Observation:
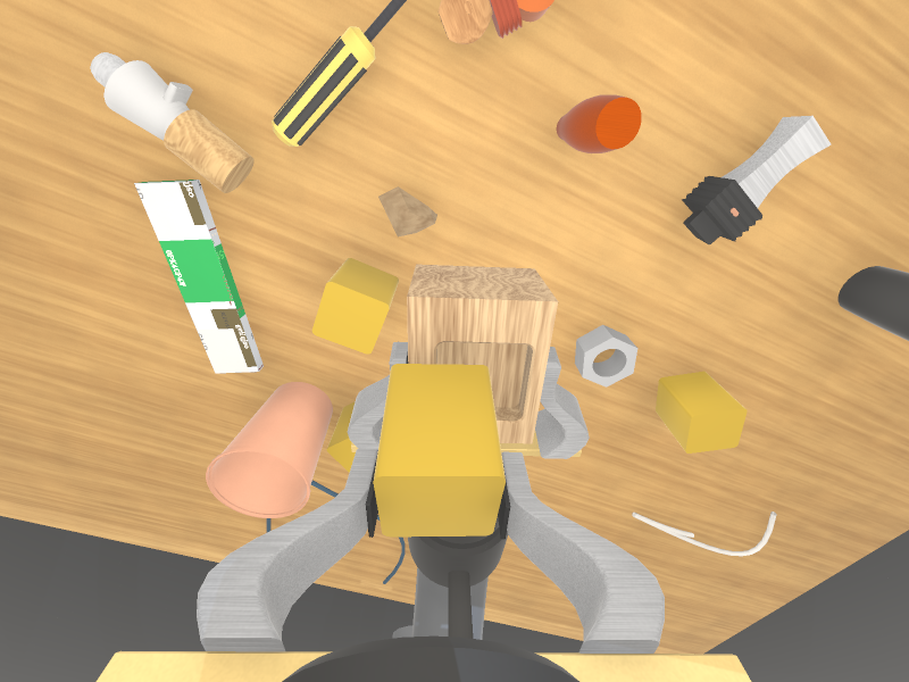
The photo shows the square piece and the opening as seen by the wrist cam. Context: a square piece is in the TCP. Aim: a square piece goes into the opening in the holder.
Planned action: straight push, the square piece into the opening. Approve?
No. Swing the square piece's tail end 11.3 deg towards the camera, pivoting on its leading end. Move the square piece 18.3 mm right and 2.7 mm towards the camera. Then push it straight in.
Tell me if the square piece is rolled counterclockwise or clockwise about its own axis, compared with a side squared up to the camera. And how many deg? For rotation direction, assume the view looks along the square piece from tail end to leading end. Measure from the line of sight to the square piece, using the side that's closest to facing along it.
1.0 deg clockwise
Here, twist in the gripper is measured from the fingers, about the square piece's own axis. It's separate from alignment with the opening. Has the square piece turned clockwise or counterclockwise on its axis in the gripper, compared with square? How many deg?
0.1 deg clockwise
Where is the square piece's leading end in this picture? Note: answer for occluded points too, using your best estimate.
(439, 398)
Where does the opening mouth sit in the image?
(482, 385)
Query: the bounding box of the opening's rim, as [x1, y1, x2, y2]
[434, 342, 534, 422]
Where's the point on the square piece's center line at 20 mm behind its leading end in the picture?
(439, 437)
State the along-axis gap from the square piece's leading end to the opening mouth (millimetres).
4.3
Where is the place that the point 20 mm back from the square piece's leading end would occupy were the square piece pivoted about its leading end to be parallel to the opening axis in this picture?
(438, 430)
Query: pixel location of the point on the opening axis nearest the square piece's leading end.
(482, 390)
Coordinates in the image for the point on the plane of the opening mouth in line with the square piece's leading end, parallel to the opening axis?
(439, 392)
